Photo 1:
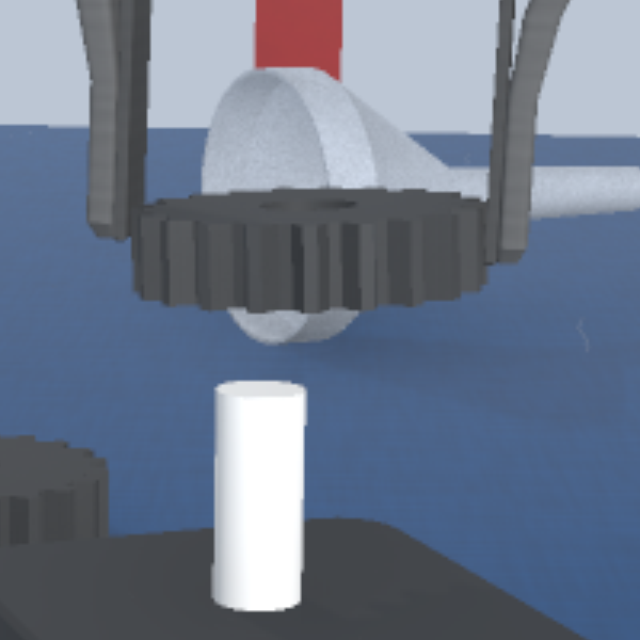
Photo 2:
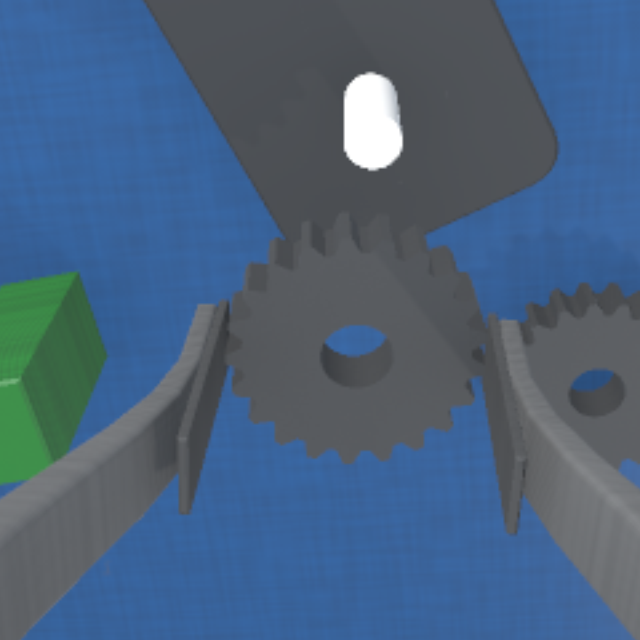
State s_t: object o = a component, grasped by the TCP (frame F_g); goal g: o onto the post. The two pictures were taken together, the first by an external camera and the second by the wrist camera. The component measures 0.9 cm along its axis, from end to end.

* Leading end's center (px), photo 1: (310, 286)
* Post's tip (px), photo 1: (260, 389)
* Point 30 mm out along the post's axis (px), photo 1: (266, 98)
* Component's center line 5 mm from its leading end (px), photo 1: (309, 243)
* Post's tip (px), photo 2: (372, 141)
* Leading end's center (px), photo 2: (354, 325)
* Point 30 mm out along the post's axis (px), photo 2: (376, 218)
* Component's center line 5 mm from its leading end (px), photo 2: (355, 342)
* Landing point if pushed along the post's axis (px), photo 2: (354, 307)
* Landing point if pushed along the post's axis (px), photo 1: (309, 338)
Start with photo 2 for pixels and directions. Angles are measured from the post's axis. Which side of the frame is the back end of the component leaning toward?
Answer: Right
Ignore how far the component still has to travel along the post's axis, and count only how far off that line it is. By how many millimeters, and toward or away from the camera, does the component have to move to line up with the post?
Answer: 29.6 mm toward the camera.
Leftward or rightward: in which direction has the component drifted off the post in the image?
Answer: Leftward
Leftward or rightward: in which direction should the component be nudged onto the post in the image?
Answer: Rightward
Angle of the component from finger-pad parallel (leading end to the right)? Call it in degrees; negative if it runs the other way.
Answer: -4
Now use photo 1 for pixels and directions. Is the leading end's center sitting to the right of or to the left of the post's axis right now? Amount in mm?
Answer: Right, 5.1 mm
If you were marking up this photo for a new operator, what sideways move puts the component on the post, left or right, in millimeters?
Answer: Left, 5.1 mm
